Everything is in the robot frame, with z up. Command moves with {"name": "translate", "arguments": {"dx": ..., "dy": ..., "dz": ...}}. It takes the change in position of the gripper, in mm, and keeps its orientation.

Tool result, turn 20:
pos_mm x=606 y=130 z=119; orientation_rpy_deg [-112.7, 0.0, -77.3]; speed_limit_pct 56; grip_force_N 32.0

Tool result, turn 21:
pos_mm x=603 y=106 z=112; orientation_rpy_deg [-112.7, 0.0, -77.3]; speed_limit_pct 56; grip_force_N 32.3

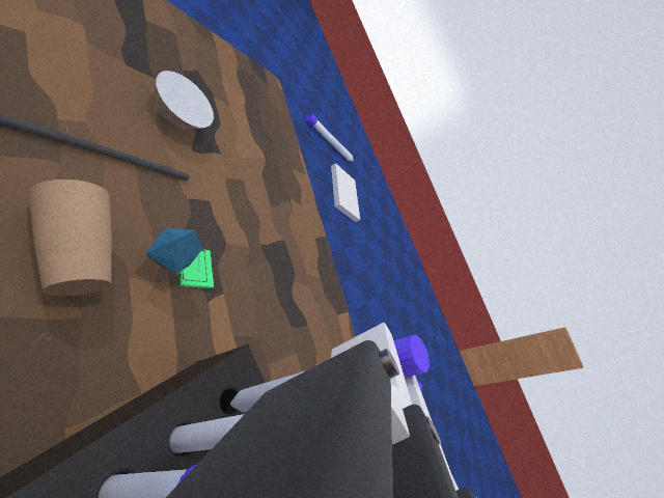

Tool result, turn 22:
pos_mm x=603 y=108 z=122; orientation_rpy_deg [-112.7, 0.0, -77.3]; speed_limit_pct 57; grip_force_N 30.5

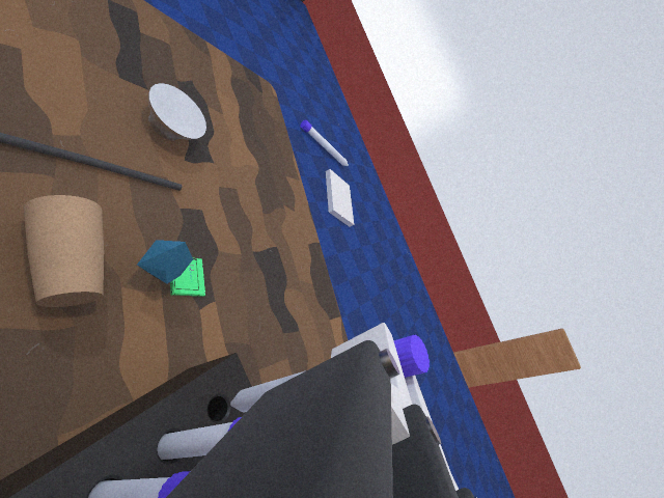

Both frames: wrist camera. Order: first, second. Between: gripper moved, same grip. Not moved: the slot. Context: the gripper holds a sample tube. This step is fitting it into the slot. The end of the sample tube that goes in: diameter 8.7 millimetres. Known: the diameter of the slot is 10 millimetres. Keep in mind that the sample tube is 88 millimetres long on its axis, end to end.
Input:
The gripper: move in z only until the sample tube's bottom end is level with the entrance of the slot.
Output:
{"name": "translate", "arguments": {"dx": 0, "dy": 0, "dz": -10}}

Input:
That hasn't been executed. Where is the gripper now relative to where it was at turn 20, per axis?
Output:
x=-3 y=-22 z=3

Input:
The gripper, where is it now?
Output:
x=603 y=108 z=122

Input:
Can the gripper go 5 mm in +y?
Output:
{"name": "translate", "arguments": {"dx": 0, "dy": 5, "dz": 0}}
